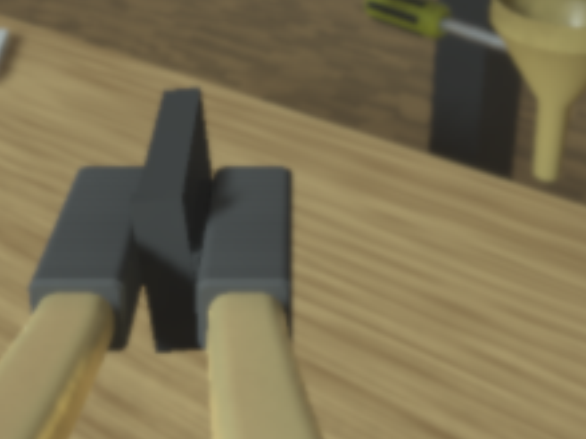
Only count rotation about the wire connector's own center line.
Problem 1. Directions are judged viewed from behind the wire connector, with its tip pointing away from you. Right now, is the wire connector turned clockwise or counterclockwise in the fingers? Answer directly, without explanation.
Counterclockwise
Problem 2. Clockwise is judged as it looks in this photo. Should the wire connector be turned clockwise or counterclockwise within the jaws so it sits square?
Clockwise
